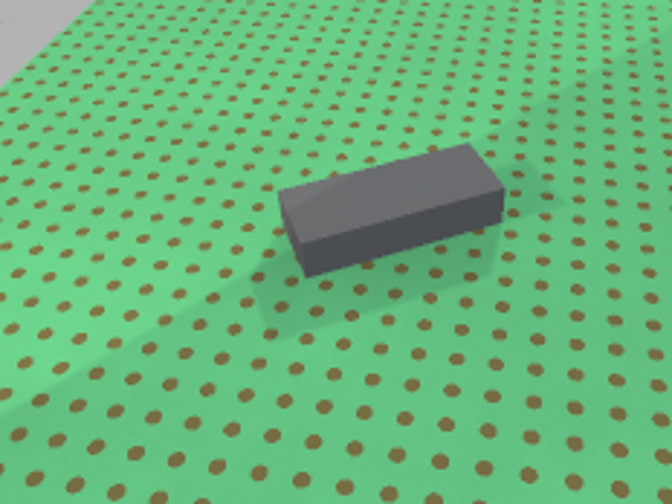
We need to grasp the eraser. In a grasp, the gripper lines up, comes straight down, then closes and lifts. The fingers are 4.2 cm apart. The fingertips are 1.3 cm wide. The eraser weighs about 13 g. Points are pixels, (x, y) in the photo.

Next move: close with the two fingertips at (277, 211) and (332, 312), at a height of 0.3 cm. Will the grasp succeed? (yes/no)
yes
